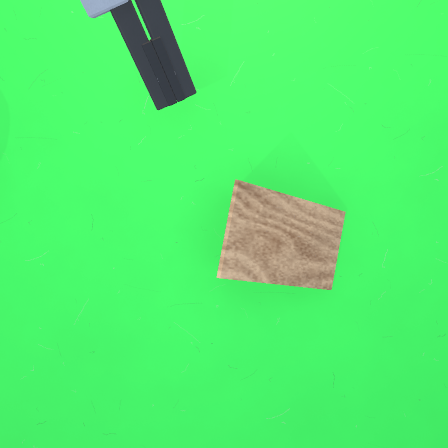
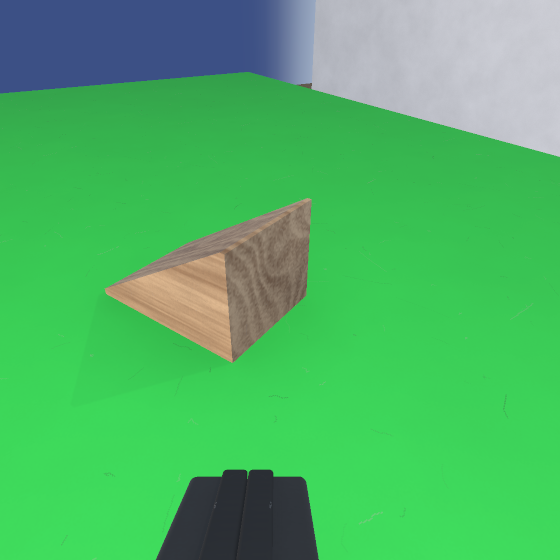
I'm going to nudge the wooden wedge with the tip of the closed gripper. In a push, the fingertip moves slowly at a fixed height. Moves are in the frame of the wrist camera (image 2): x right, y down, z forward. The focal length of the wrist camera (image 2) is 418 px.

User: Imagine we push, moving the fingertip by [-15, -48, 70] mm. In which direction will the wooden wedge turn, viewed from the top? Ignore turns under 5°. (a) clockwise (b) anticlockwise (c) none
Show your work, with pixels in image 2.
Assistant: The push goes from [248, 503] to [224, 288].
In image 2, it goes mostly up.
The center of mass is at [222, 273]. Projected to the push's height, it's at [221, 264].
The push's line passes through the center of mass.
Pushing up, through the center of mass, slides it with almost no turn.
Answer: c

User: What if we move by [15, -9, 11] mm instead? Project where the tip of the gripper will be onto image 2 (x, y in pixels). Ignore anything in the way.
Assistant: [311, 446]

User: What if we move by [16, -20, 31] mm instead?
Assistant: [307, 384]
